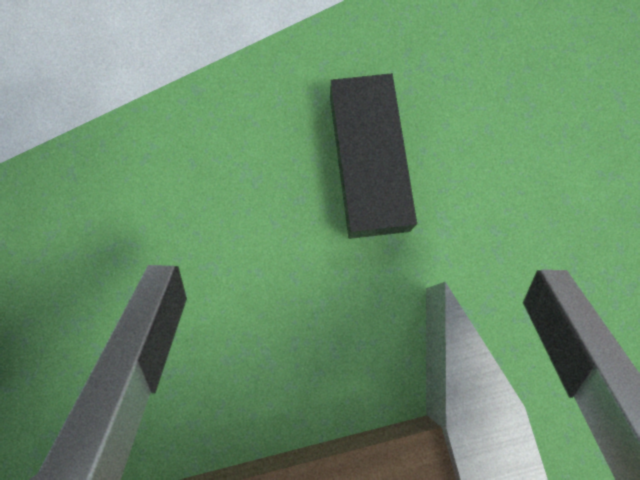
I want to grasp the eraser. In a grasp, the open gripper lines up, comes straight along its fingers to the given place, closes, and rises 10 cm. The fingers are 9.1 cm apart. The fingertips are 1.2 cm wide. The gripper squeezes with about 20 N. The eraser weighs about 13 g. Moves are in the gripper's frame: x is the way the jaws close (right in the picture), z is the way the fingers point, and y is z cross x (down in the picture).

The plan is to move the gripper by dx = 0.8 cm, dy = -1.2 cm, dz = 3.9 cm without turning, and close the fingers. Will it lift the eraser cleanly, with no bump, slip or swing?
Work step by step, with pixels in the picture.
Open fingertips: [232, 167] and [520, 171]
Their height above the table: 2.4 cm
Way in: clear.
Between the pads: nothing. They close 0.9 cm to the side of it.
Answer: No
